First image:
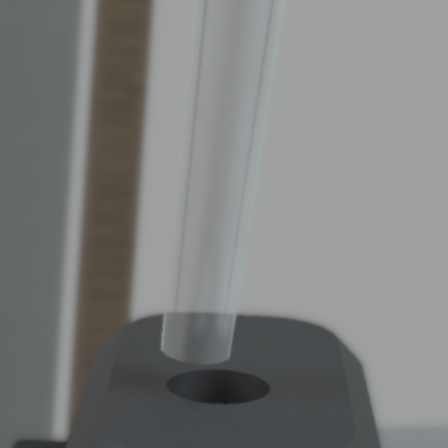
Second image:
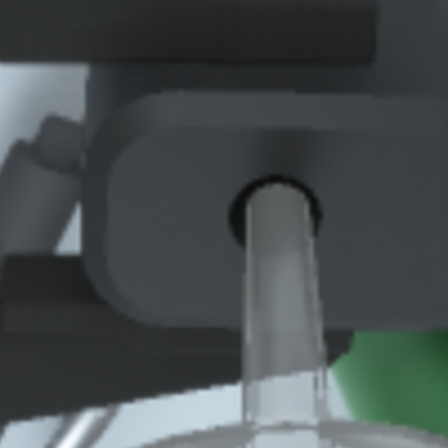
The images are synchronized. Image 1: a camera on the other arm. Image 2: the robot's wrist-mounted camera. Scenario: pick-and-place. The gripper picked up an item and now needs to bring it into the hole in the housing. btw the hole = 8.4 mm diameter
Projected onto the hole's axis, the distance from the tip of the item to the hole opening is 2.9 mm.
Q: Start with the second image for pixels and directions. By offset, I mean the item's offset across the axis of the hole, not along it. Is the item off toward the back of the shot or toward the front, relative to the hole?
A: Toward the front

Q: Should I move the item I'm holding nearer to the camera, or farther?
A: I should move it farther.

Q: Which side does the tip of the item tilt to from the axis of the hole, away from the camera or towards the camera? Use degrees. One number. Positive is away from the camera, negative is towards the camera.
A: -4

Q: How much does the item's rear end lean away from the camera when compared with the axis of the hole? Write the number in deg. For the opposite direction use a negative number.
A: 4

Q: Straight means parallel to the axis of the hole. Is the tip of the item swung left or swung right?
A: It's swung right.

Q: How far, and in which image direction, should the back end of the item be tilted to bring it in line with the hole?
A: 3° to the right
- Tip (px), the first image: (195, 351)
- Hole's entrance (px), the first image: (218, 386)
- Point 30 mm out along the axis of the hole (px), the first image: (234, 12)
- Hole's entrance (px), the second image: (275, 217)
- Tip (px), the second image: (278, 211)
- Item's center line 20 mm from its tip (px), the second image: (283, 336)
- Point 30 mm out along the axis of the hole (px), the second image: (297, 386)
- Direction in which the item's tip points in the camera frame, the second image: [0.00, -0.70, 0.71]
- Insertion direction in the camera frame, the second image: [-0.04, -0.65, 0.76]
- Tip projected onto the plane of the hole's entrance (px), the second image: (276, 197)
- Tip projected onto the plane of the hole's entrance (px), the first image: (193, 385)
